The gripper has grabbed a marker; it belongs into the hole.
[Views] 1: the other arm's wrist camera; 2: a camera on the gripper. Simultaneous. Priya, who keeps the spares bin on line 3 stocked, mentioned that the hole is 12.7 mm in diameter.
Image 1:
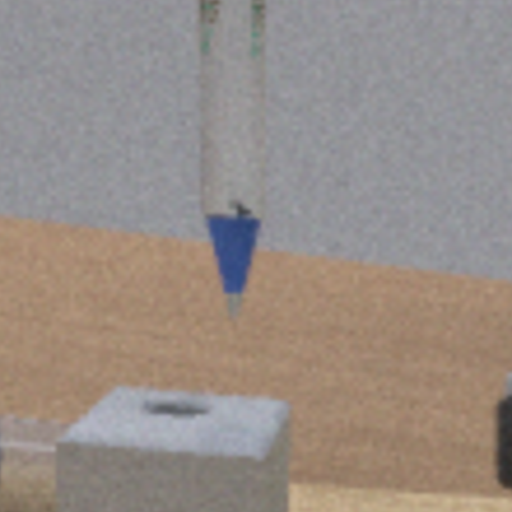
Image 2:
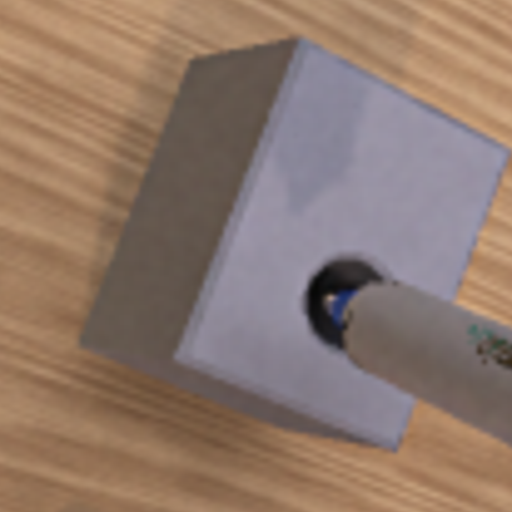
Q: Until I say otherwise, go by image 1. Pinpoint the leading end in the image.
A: (234, 318)

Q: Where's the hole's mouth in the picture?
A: (174, 407)

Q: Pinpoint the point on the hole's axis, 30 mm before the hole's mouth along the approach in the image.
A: (176, 239)

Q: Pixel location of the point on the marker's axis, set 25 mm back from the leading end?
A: (233, 174)

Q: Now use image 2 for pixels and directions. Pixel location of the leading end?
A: (328, 301)

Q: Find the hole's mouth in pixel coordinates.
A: (351, 304)

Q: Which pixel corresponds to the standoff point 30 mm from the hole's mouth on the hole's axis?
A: (451, 310)

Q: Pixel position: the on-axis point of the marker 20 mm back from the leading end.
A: (394, 331)

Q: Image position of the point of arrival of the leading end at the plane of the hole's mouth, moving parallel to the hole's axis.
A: (278, 297)

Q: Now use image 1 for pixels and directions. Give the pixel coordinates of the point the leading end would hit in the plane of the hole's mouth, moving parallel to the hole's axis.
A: (232, 408)

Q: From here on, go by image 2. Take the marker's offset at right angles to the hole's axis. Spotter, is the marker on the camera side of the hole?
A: Yes
